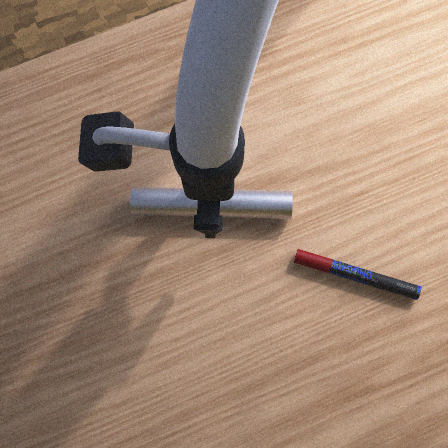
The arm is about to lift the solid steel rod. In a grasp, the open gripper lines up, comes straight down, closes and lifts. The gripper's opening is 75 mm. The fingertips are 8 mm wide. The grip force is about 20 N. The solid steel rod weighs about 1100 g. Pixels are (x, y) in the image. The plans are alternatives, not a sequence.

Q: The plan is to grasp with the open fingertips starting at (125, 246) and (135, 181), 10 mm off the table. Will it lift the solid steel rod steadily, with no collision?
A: No

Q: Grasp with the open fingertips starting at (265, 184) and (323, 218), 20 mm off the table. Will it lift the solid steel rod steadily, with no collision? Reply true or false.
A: false
